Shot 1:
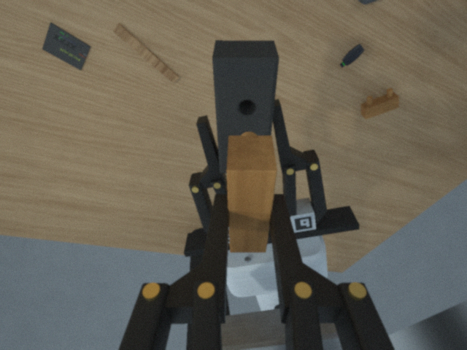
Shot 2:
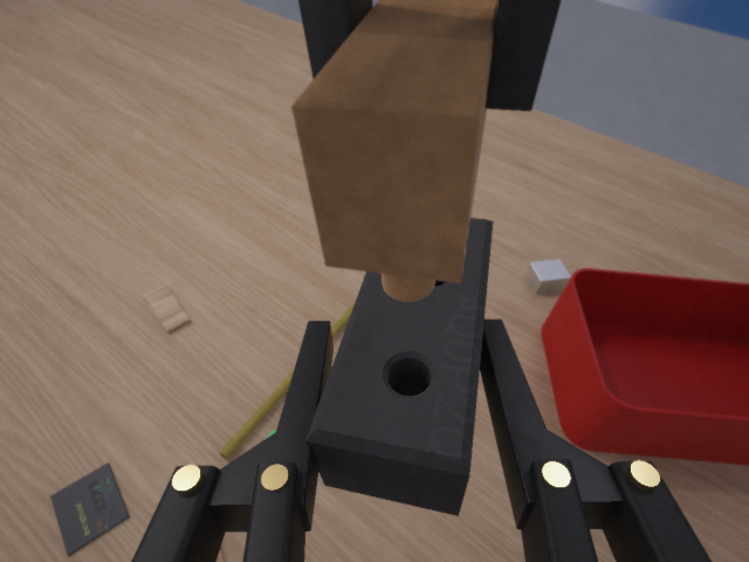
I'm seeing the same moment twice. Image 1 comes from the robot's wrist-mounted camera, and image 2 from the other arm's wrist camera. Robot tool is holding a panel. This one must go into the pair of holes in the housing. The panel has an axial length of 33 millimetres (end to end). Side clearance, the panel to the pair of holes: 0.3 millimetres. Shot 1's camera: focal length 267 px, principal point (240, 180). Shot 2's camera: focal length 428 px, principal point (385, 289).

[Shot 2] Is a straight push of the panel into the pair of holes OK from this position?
Yes. It's lined up and straight, so push it straight in.
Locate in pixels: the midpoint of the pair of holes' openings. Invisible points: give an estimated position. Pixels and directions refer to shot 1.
(246, 133)
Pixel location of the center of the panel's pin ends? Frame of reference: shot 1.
(248, 164)
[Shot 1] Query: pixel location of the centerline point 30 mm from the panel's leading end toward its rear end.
(249, 213)
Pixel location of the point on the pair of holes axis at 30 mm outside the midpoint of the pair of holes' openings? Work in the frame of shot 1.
(248, 169)
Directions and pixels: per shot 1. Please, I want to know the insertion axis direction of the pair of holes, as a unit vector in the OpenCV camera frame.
[0.00, -0.70, 0.72]
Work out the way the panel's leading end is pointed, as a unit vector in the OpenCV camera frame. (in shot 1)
[0.00, -0.69, 0.72]
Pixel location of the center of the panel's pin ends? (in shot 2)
(424, 225)
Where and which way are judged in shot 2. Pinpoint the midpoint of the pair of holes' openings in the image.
(421, 317)
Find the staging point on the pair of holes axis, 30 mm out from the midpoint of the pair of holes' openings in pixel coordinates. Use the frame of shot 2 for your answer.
(424, 208)
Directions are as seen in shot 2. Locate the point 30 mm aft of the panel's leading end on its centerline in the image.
(427, 40)
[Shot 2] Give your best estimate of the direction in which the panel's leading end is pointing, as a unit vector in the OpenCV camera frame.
[0.05, 0.68, 0.73]
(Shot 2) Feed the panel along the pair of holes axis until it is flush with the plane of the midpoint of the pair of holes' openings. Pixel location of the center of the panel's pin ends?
(421, 317)
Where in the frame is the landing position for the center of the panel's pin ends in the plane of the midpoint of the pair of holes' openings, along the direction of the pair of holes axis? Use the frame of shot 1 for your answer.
(246, 133)
